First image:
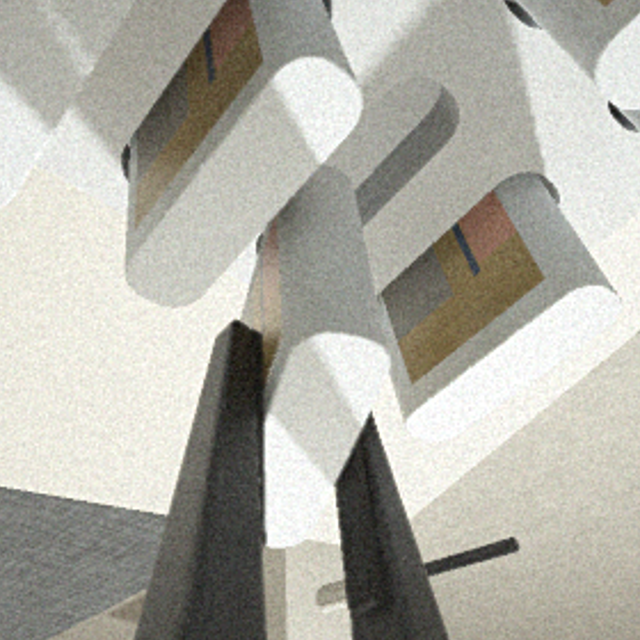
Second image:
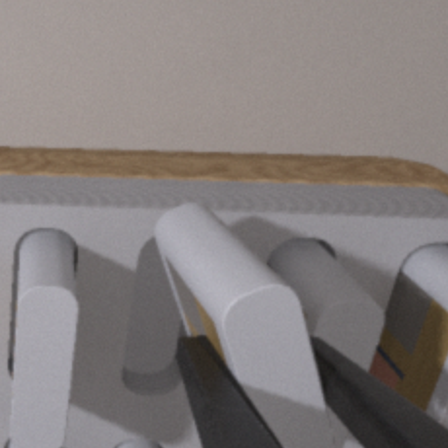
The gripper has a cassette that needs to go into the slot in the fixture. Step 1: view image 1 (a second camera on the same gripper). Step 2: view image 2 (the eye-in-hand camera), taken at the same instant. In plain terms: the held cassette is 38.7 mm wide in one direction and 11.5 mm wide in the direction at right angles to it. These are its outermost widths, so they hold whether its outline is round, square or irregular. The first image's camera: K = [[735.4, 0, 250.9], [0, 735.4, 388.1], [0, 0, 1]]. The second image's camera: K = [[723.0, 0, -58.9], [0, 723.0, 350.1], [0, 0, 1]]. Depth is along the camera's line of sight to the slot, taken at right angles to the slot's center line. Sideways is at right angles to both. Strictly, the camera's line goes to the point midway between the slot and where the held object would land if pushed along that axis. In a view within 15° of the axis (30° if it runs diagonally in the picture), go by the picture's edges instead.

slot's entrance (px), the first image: x=351, y=188
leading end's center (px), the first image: x=288, y=274
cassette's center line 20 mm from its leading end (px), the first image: x=294, y=354
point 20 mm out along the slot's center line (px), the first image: x=376, y=260
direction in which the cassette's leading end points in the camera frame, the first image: [0.00, -0.68, 0.74]
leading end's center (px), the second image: x=203, y=290
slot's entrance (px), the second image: x=161, y=319
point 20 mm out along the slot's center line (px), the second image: x=176, y=362
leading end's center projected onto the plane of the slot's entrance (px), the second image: x=191, y=266
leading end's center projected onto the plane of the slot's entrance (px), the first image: x=279, y=229
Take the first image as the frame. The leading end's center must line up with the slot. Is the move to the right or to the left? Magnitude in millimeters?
13.4 mm right
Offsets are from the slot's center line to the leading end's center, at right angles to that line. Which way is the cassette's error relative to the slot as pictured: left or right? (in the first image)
Left
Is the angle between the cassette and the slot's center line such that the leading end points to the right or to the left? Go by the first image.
right
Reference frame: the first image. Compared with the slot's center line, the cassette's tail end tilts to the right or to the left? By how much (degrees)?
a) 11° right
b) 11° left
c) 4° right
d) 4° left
d
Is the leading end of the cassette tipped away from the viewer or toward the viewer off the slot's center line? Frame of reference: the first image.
away
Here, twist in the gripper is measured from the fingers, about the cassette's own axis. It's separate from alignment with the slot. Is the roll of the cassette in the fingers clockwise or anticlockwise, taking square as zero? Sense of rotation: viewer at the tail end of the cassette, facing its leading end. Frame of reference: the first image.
anticlockwise
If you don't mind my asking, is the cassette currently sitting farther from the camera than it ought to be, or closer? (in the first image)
farther
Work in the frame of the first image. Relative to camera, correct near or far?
Near
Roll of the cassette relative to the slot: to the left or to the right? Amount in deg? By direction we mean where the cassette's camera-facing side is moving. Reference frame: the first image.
25° left
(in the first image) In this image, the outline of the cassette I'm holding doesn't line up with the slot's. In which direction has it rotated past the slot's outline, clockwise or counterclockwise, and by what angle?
Counterclockwise, 25°.
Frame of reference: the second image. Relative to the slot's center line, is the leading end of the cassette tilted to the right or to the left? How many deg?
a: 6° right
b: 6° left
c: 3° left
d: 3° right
b
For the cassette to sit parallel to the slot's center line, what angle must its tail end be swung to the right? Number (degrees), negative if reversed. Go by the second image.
-6
